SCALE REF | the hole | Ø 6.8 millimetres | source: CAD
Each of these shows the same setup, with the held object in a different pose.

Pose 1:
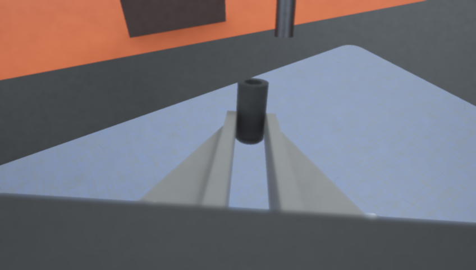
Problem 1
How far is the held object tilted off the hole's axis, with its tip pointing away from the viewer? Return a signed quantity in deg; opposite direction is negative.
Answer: -1
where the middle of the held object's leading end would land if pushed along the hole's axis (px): [278, 85]

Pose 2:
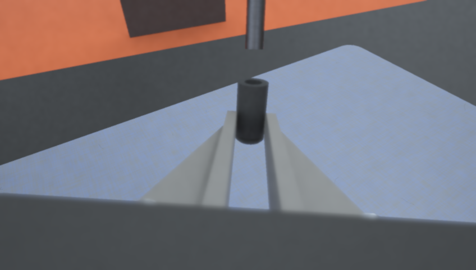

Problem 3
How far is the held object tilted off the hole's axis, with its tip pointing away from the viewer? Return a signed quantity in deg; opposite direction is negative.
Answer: -8
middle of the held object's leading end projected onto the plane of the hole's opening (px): [251, 82]

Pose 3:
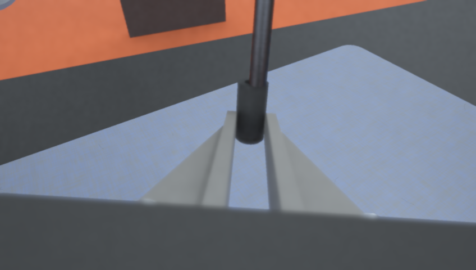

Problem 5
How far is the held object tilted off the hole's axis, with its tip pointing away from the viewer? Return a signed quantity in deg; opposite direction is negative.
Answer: 0
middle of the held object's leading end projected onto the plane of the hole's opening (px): [257, 84]

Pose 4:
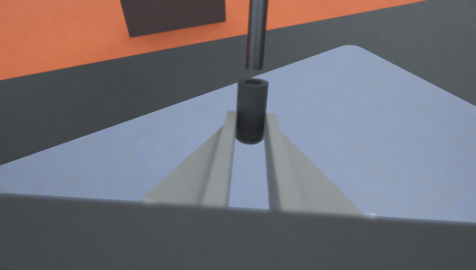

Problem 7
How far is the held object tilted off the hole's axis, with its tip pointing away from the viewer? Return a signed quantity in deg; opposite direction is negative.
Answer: 0
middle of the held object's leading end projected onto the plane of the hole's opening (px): [253, 82]

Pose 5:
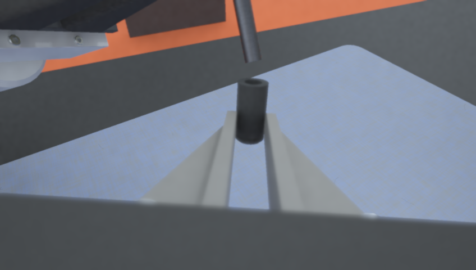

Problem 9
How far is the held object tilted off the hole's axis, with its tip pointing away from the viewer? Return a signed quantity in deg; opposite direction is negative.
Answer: -13
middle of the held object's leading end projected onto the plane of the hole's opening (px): [252, 79]

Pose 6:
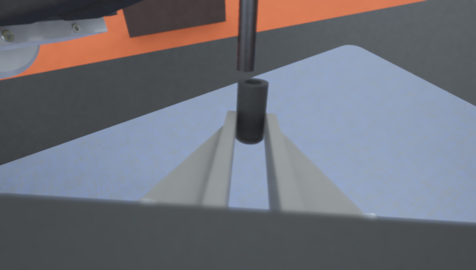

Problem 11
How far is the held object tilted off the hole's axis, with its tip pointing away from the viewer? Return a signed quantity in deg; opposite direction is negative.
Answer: +2
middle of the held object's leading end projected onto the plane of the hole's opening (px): [244, 82]

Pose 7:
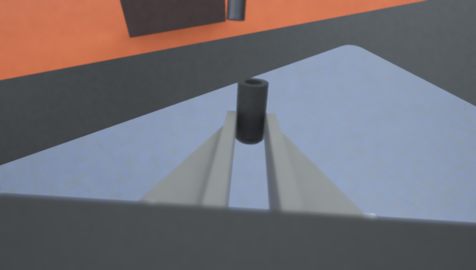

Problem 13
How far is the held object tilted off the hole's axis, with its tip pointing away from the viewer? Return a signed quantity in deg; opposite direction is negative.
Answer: -11
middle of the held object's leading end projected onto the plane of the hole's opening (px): [233, 81]

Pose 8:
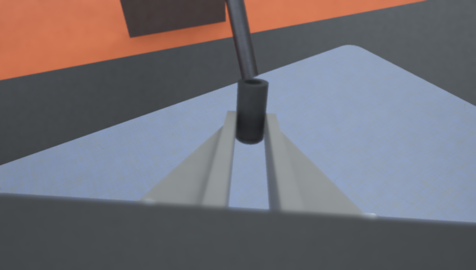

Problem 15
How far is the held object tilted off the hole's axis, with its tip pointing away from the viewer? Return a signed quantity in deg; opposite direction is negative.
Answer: -5
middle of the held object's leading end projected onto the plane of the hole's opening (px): [249, 81]
